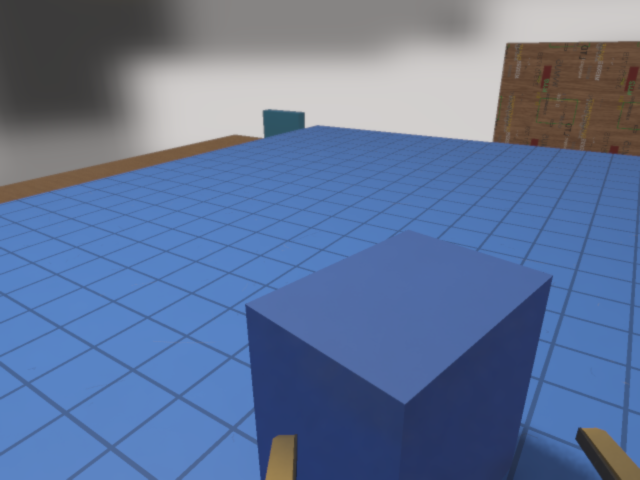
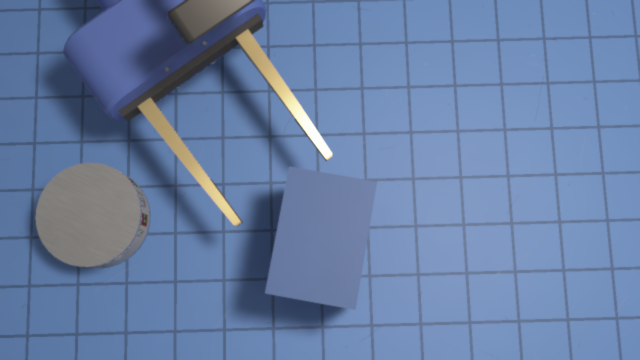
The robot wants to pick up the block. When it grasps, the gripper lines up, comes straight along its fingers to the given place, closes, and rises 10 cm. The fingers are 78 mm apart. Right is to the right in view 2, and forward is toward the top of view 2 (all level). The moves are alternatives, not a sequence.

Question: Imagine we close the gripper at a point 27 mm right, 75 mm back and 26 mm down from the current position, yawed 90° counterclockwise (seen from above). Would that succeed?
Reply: No

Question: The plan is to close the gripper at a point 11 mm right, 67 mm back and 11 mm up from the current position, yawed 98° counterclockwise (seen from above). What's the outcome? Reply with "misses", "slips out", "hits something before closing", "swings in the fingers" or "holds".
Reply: slips out

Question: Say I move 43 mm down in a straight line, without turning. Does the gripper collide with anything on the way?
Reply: No

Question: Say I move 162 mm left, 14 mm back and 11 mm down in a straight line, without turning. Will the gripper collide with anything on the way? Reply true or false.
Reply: false
